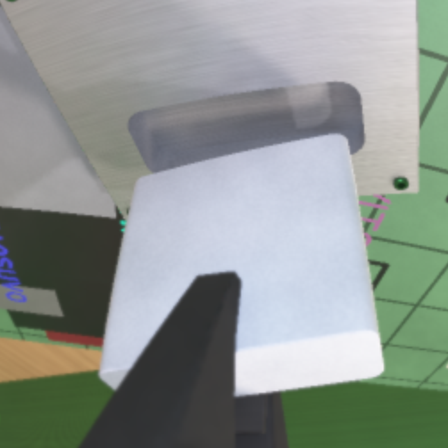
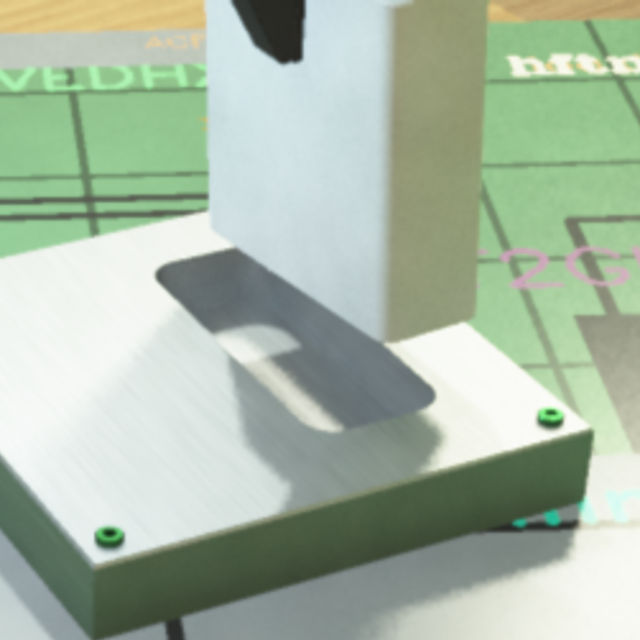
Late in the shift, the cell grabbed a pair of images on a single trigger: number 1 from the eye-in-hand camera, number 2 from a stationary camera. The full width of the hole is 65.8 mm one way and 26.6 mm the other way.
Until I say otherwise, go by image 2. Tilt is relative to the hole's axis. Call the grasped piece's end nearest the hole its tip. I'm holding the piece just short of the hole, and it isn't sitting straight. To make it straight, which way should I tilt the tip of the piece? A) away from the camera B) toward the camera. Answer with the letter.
A
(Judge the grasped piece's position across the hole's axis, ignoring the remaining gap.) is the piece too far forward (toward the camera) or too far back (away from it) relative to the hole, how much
too far back, 3.7 mm
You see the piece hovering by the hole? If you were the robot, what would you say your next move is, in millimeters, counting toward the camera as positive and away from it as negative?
+3.7 mm
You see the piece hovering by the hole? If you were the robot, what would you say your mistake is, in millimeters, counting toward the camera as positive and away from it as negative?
-3.7 mm
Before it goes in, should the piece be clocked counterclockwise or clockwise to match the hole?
clockwise
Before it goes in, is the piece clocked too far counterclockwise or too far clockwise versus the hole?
counterclockwise
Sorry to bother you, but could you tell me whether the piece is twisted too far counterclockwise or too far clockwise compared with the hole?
Counterclockwise
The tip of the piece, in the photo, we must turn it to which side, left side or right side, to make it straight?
left
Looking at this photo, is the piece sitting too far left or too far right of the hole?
It's sitting too far right.
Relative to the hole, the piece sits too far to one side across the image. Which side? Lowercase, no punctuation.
right
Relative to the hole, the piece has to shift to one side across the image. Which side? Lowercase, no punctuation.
left
